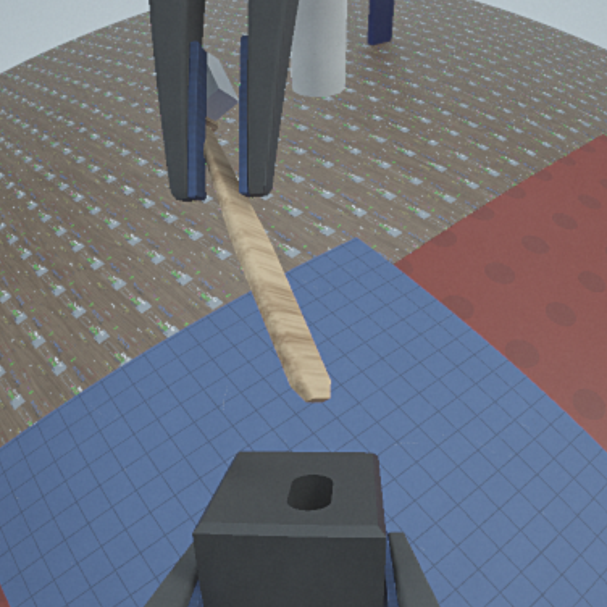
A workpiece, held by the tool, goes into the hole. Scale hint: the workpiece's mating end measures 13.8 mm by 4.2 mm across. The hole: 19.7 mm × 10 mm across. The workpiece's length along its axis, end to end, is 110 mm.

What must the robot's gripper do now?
Swing the workpiece's rear end 21 deg right and 28 deg to the near side, pivoting on its leading end. Turn it 22 deg counterclockwise, as seen from its rear end. Then guide it straight in.

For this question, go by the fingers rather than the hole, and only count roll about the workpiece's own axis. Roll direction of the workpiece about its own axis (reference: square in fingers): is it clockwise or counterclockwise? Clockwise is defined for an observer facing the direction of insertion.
clockwise

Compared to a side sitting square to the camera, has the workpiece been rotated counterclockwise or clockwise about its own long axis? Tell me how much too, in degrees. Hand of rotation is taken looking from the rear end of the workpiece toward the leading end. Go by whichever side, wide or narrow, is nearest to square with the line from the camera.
clockwise, 27 deg
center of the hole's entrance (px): (310, 491)
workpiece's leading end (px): (318, 400)
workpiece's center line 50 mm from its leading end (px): (241, 217)
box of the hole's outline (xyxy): [286, 474, 333, 510]
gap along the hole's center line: 0.0222 m
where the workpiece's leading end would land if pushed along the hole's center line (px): (319, 493)
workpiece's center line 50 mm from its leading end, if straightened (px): (316, 164)
